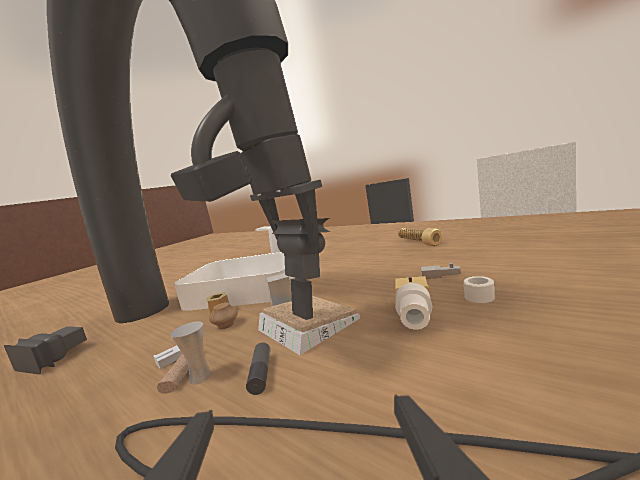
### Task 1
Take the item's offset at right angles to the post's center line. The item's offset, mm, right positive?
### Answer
2 mm
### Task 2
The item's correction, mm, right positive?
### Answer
-2 mm
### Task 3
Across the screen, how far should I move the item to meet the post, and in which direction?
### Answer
2 mm to the left
